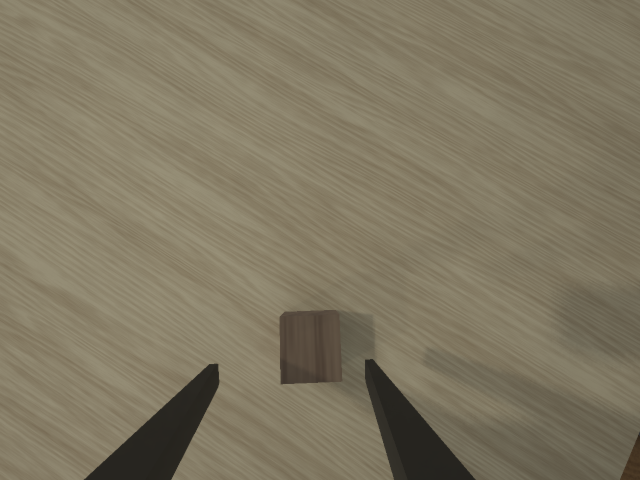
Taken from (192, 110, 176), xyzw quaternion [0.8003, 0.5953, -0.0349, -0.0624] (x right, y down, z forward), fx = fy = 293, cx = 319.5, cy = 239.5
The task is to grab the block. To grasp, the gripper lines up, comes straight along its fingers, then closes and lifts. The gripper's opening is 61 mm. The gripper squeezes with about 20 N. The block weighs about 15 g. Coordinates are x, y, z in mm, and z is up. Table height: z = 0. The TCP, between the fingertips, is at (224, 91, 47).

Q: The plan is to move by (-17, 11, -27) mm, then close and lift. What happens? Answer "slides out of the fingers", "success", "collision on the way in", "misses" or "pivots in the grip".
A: success

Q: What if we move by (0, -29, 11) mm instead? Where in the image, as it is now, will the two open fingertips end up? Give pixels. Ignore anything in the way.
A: (133, 406) and (296, 401)

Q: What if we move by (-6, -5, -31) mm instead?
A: (226, 346) and (343, 343)
